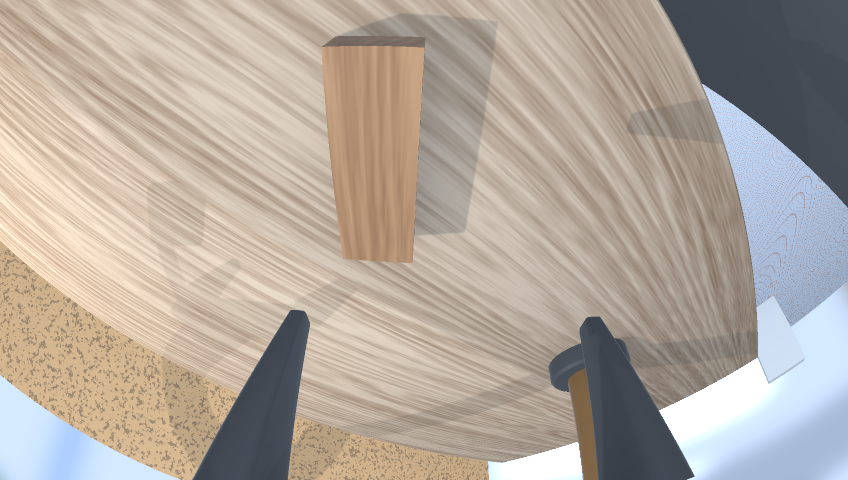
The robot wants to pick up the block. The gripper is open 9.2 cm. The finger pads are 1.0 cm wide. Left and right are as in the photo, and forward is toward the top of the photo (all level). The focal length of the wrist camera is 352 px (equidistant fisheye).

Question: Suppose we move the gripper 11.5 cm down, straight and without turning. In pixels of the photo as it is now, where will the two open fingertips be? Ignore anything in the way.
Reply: (361, 146) and (521, 152)

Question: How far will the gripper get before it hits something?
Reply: About 7.8 cm
